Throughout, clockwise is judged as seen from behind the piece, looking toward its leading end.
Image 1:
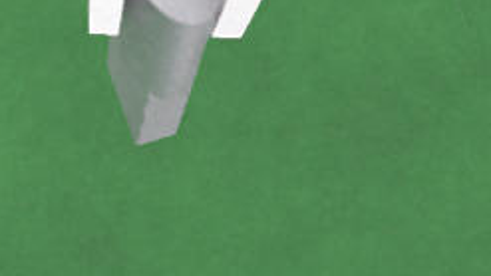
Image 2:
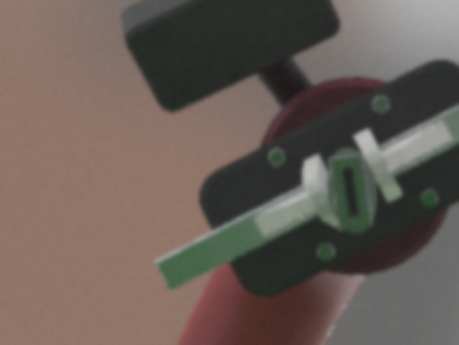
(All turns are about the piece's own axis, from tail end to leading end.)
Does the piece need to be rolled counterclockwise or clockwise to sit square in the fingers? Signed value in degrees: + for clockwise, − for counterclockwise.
19
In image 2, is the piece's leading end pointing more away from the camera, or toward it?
toward
